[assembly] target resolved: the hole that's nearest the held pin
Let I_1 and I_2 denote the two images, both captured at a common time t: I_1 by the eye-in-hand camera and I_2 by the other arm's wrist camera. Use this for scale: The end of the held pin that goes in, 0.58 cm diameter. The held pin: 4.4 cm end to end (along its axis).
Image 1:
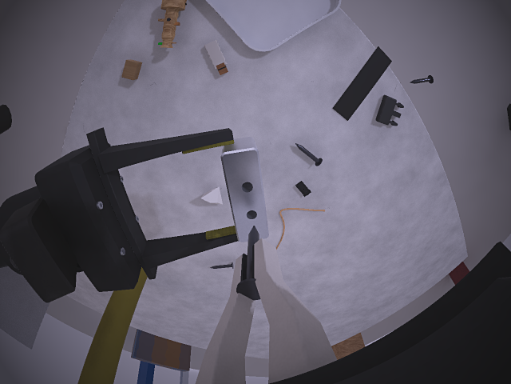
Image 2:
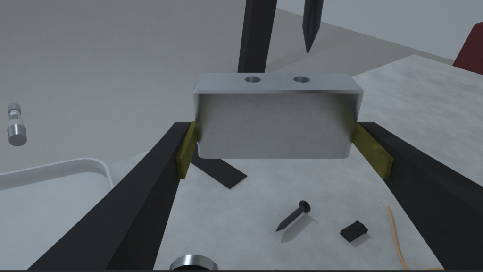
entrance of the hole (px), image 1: (251, 214)
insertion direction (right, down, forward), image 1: [-0.09, -0.44, 0.89]
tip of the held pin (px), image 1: (254, 226)
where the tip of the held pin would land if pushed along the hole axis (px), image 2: (304, 79)
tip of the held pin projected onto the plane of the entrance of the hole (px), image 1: (252, 216)
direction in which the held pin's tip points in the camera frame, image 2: [0.01, 0.80, 0.60]
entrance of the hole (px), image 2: (301, 79)
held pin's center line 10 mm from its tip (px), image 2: (311, 22)
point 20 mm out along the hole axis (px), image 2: (308, 21)

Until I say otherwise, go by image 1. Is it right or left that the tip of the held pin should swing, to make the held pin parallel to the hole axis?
left

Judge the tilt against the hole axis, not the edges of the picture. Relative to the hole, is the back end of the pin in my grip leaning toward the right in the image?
No
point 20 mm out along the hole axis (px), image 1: (254, 236)
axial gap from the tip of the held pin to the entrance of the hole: 9.7 mm

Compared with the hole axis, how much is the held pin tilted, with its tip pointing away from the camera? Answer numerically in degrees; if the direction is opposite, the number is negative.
1
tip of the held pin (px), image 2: (307, 52)
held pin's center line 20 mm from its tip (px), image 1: (253, 250)
